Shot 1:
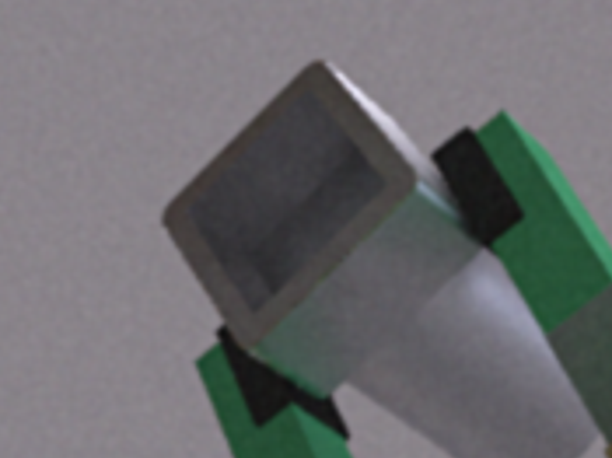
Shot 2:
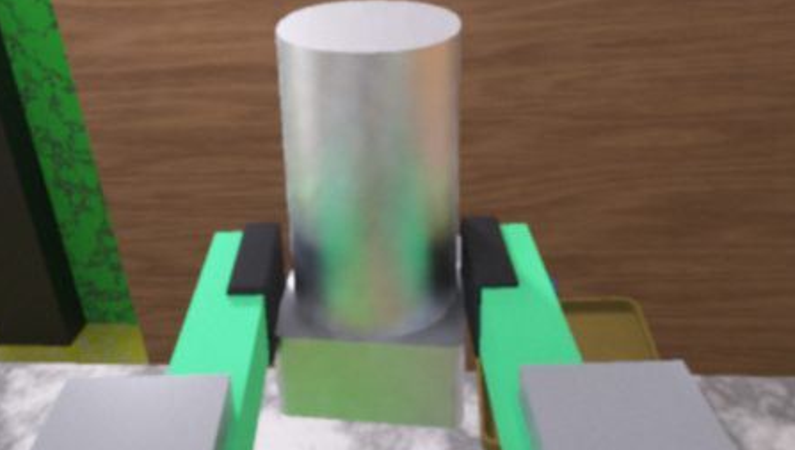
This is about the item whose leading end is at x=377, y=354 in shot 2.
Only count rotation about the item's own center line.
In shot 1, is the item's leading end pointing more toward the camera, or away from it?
Toward

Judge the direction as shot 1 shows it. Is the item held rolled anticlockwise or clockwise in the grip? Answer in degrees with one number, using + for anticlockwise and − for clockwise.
7

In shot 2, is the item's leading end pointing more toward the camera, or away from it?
Away

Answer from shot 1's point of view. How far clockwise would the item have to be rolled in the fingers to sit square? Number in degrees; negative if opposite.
7

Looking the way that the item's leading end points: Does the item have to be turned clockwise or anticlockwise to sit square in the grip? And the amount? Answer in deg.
7° anticlockwise
